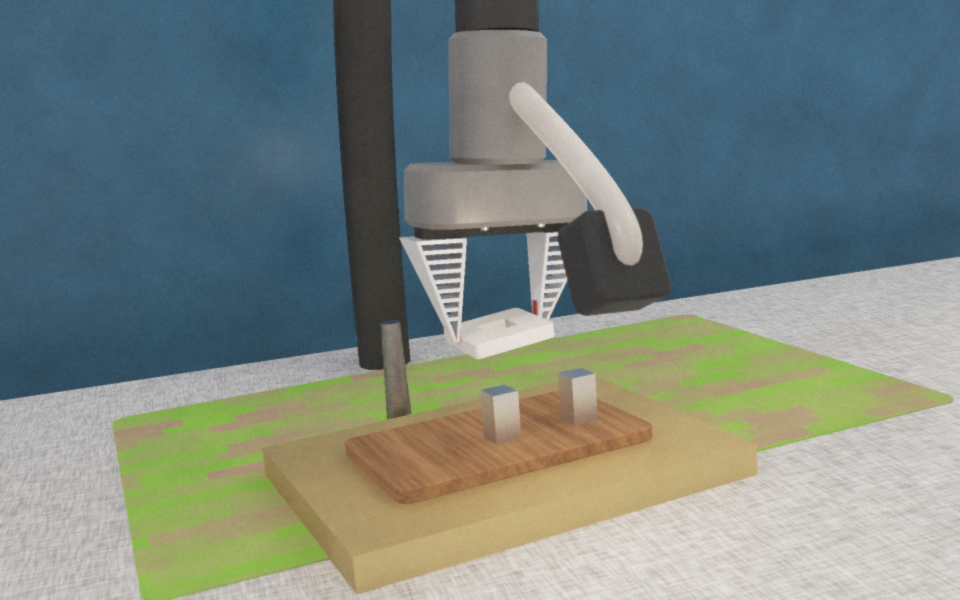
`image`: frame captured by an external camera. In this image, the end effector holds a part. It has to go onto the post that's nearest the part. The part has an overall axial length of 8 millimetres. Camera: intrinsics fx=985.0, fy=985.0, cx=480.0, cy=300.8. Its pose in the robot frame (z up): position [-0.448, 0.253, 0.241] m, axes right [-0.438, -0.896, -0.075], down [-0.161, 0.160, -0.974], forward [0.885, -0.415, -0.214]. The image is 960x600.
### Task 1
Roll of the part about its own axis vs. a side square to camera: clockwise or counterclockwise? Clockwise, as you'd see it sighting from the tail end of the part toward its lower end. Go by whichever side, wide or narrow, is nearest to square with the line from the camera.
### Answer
counterclockwise
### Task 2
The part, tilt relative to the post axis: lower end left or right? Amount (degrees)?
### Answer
right, 5°
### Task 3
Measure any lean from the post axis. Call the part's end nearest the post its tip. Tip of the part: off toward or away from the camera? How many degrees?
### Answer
Away, 2°
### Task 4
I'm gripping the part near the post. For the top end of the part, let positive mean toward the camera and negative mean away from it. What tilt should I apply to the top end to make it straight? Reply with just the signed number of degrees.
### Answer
-2
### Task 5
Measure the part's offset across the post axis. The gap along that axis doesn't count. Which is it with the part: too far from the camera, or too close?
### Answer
Too close to the camera, 4 mm.
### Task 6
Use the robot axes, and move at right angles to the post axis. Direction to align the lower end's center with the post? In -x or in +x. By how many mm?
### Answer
+x, 5 mm
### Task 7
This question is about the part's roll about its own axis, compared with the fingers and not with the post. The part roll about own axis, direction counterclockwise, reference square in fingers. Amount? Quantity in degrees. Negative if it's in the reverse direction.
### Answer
-5
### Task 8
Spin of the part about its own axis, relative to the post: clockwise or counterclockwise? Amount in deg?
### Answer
clockwise, 3°
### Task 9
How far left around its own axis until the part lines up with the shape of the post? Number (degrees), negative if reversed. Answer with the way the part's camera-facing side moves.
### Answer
-3
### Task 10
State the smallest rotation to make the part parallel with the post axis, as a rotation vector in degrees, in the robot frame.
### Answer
[5, 0, 0]
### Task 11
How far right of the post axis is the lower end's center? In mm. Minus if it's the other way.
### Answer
2
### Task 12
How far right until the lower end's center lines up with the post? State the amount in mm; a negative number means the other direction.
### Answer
-2
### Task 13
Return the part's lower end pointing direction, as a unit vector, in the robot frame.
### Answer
[0.00, -0.10, -1.00]
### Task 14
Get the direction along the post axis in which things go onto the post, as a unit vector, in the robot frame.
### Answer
[0.00, 0.00, -1.00]
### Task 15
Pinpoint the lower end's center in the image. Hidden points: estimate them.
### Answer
[499, 339]
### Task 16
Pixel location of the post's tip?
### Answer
[499, 390]
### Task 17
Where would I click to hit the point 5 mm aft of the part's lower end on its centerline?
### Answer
[497, 330]
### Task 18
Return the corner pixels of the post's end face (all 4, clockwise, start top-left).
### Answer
[480, 389], [505, 384], [518, 390], [492, 396]
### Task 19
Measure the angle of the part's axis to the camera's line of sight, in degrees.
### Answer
73°
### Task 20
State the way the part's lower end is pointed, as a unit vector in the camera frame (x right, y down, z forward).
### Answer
[0.16, 0.95, 0.25]
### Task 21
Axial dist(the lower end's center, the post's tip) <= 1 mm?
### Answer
no
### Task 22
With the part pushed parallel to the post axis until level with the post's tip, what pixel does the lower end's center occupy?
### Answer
[503, 392]
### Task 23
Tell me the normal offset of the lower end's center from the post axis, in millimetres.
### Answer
5 mm
